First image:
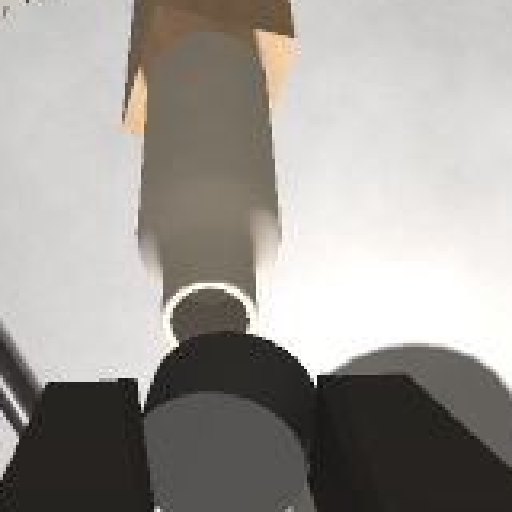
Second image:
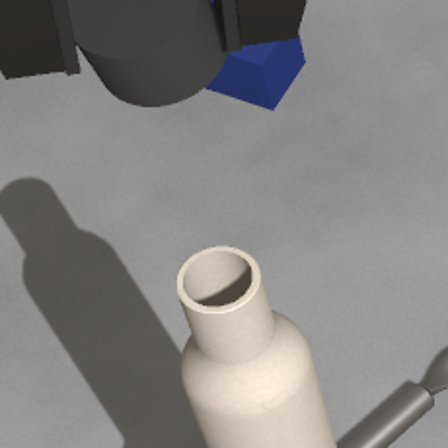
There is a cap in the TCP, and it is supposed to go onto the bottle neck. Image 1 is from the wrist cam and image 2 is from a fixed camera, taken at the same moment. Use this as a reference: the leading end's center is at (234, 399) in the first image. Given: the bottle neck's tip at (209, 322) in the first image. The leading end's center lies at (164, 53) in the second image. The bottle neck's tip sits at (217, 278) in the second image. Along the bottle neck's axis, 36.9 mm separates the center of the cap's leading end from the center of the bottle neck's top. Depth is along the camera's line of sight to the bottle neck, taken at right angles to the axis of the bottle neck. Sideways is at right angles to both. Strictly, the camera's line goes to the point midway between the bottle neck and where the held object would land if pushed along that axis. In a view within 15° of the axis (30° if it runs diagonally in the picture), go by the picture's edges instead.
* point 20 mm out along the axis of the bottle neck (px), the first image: (209, 406)
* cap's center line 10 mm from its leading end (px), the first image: (219, 454)
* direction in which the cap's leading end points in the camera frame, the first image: [0.25, -0.32, 0.91]
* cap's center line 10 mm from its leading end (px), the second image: (136, 9)
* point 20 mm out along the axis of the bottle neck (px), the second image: (191, 198)
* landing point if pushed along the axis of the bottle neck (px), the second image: (215, 214)
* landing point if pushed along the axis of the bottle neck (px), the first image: (230, 241)
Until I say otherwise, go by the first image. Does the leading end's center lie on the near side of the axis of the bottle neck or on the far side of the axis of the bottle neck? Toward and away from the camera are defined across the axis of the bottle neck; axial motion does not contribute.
near side
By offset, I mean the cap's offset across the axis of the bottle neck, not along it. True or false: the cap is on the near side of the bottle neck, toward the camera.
True
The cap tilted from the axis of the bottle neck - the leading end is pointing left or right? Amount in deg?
9° right
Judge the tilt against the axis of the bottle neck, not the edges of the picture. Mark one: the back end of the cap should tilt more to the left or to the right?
right
